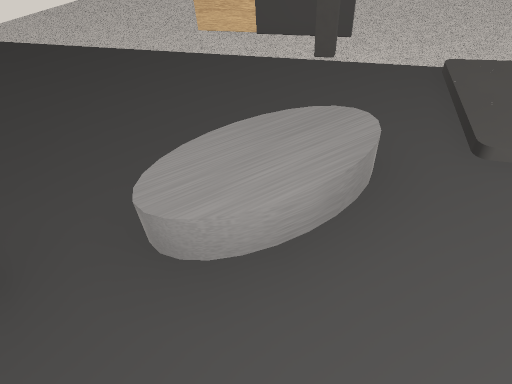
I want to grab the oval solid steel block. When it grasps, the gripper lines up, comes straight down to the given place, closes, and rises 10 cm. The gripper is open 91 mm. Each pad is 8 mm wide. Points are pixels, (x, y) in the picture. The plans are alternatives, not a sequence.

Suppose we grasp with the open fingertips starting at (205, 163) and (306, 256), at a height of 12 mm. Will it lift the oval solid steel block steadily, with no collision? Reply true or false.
false

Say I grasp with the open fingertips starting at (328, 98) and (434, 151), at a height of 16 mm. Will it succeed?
No
